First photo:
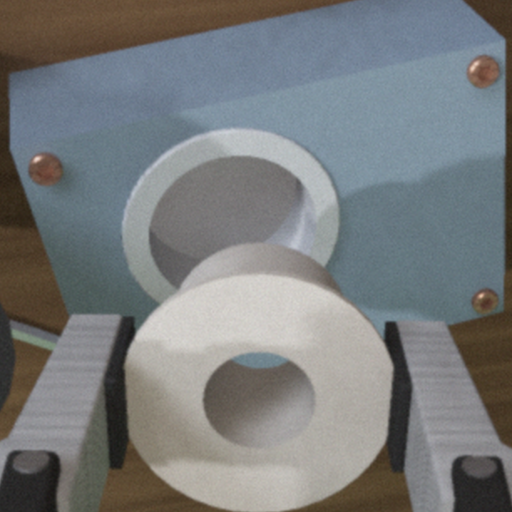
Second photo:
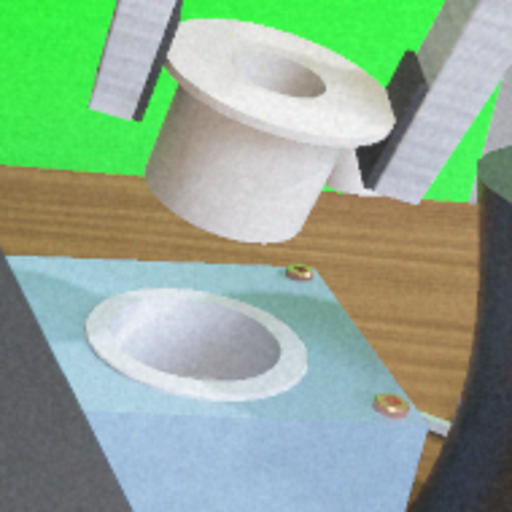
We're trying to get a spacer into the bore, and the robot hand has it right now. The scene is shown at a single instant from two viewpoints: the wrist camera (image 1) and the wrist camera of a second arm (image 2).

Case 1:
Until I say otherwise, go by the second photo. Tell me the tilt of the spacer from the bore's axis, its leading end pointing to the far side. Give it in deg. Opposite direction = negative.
8
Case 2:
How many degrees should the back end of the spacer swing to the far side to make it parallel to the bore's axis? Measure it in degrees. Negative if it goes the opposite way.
8
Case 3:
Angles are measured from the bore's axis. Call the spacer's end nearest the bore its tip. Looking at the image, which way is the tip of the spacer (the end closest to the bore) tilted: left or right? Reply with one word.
left
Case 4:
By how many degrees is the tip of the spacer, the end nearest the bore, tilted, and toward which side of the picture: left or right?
13° to the left
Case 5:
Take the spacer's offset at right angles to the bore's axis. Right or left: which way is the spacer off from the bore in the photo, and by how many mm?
Right, 1.2 mm
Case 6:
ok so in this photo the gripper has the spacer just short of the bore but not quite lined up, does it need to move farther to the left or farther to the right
farther to the left
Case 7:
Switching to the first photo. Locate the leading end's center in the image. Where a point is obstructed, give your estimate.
(260, 325)
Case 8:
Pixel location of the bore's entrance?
(234, 233)
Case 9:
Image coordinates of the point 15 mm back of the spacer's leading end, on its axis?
(259, 362)
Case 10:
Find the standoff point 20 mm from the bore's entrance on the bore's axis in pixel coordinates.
(251, 282)
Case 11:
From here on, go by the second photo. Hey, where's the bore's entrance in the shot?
(194, 337)
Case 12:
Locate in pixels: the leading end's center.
(223, 193)
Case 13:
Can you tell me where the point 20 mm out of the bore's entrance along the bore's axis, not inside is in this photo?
(206, 257)
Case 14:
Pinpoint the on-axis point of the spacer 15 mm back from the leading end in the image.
(250, 133)
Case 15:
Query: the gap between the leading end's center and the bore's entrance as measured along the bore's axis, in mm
35.5
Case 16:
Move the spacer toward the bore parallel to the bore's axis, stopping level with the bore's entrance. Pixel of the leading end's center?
(199, 337)
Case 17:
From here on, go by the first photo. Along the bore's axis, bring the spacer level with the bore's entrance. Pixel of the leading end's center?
(228, 233)
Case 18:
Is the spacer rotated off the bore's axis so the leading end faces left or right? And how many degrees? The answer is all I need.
9° right
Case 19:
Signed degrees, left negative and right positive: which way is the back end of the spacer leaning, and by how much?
-9°
